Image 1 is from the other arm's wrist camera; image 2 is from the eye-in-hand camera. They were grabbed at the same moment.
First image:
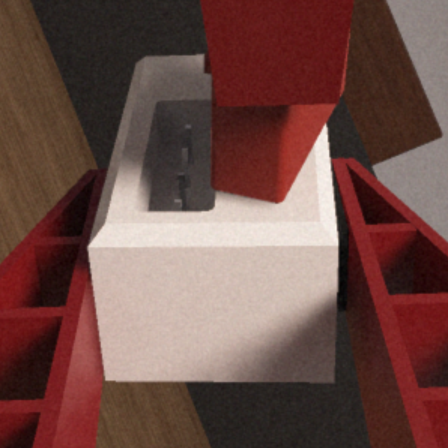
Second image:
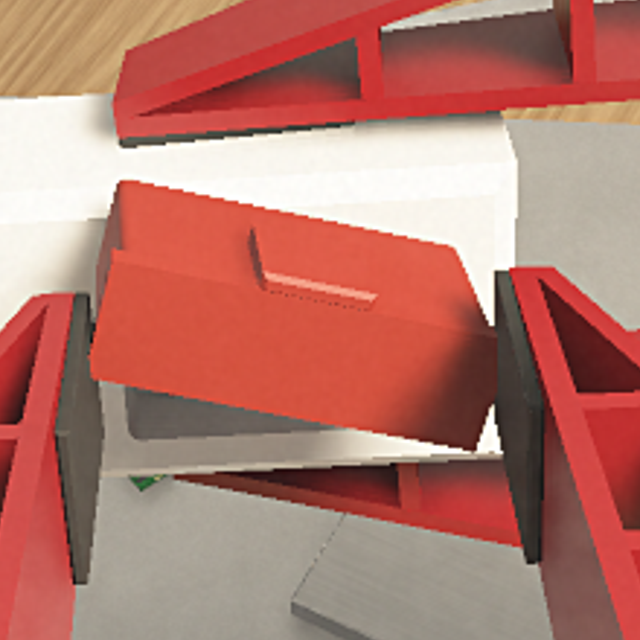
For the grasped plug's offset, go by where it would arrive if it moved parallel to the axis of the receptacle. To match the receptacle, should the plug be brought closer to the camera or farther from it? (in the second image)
Farther
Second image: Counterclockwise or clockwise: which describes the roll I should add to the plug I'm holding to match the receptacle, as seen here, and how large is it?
Counterclockwise, 18°.
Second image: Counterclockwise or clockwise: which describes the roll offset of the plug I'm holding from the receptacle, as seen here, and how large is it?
Clockwise, 18°.
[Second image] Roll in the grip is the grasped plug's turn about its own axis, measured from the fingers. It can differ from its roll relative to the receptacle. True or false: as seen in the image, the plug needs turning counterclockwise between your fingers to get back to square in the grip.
True
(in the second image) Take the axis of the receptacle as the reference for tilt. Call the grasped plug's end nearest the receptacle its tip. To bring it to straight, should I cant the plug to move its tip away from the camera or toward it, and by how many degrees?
Tip toward the camera, 3°
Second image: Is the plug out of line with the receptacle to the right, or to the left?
left
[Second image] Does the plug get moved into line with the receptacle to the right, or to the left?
right
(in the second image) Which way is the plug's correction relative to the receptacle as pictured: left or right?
Right
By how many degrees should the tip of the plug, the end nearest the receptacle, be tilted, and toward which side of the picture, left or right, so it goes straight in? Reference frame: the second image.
4° to the right
